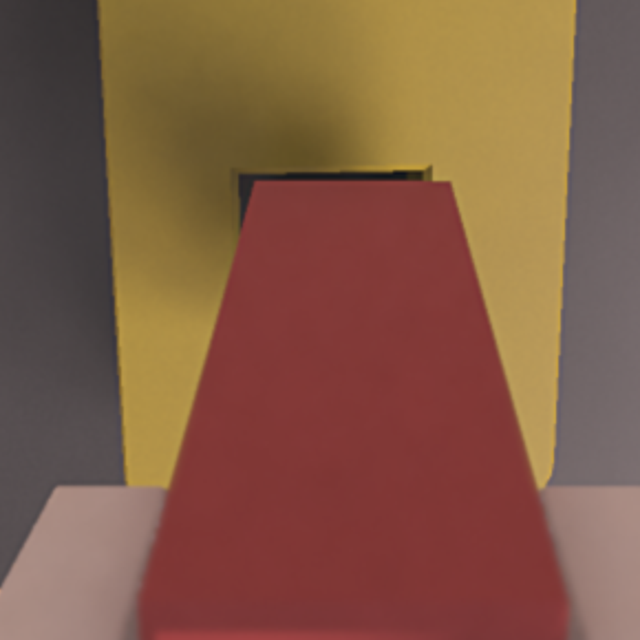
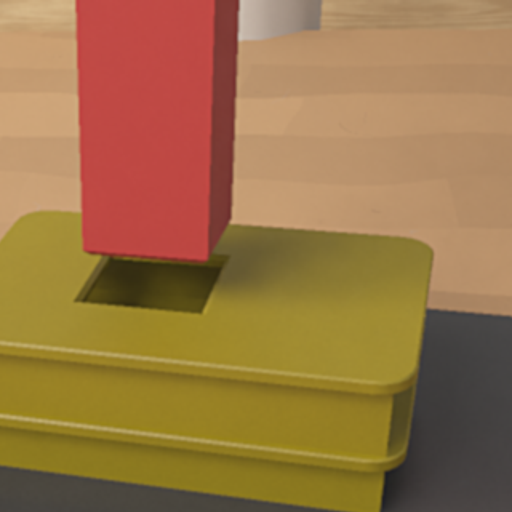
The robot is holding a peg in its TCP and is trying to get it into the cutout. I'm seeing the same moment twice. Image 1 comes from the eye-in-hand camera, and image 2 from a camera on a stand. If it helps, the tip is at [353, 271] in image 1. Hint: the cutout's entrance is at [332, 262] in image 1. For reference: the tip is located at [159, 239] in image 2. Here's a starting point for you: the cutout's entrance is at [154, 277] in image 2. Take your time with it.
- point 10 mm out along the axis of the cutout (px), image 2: [153, 232]
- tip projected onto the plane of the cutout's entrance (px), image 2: [159, 282]

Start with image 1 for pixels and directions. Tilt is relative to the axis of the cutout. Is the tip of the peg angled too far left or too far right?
Too far right

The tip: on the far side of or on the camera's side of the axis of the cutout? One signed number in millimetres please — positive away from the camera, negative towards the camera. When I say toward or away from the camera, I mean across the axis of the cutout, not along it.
-1.0
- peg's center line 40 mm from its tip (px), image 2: [160, 28]
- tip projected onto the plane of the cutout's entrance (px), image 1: [346, 251]
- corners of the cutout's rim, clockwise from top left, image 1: [238, 175], [424, 171], [422, 346], [242, 351]
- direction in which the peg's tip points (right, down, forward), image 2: [0.03, 0.86, 0.51]
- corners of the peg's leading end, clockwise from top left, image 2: [120, 218], [224, 225], [202, 263], [90, 254]
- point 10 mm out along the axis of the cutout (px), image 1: [338, 285]
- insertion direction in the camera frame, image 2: [0.05, 0.81, 0.58]
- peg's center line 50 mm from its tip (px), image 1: [353, 431]
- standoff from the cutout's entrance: 9.4 mm

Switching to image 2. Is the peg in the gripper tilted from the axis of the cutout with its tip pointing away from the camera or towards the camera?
towards

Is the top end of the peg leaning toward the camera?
No
